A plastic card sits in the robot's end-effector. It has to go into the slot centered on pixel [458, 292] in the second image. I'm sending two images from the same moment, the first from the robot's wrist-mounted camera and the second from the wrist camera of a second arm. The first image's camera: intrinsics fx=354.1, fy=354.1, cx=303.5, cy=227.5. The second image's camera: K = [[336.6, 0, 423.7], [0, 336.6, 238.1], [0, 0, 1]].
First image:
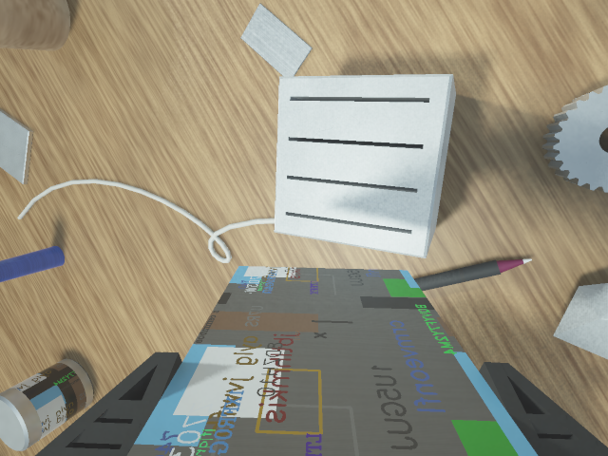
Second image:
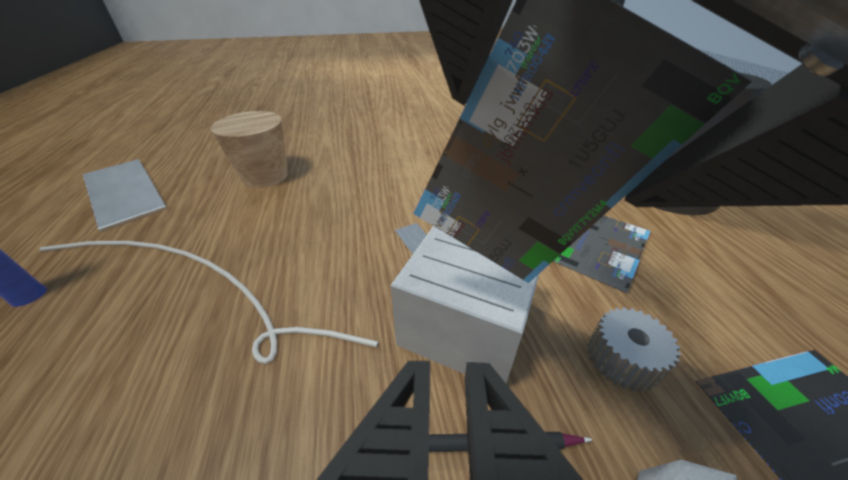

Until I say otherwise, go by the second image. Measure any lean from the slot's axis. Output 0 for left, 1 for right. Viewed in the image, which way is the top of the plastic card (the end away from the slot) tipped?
1
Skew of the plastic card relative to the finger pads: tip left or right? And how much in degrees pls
0 degrees
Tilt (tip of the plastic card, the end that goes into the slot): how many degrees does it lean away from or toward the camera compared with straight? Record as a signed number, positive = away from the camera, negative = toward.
6°
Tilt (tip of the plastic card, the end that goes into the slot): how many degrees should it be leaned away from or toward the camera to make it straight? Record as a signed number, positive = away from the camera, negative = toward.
-6°
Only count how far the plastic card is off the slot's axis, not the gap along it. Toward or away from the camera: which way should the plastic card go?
Away from the camera
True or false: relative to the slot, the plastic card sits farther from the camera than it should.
False
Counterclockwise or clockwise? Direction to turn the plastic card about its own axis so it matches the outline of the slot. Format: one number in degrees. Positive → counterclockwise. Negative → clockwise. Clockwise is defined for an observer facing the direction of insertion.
-2
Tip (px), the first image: [322, 269]
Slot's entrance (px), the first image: [344, 222]
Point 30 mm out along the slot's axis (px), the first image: [317, 239]
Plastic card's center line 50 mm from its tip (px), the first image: [328, 366]
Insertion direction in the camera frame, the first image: [0.40, -0.21, 0.89]
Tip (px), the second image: [470, 248]
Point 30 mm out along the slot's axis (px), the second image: [463, 246]
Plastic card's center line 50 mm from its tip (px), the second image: [545, 149]
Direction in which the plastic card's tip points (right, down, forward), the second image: [-0.34, 0.61, 0.72]
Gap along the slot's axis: 37.2 mm
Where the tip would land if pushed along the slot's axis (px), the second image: [463, 306]
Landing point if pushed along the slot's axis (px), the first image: [354, 241]
